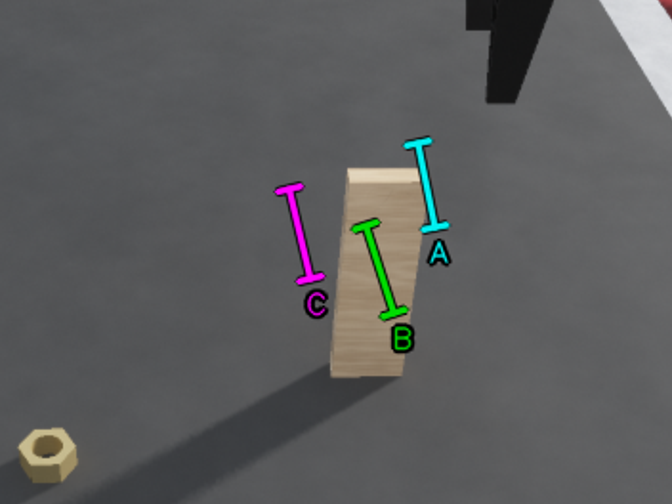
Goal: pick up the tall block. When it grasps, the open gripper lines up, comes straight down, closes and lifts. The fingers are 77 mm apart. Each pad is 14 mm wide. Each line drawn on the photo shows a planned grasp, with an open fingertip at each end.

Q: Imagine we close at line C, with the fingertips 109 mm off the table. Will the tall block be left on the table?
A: Yes
